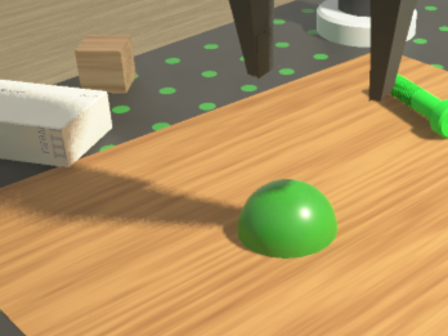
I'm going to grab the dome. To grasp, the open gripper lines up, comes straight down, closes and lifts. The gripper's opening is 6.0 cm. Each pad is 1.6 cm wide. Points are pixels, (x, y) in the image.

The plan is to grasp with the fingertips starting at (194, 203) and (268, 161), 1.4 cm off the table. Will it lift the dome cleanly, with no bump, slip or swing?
No.
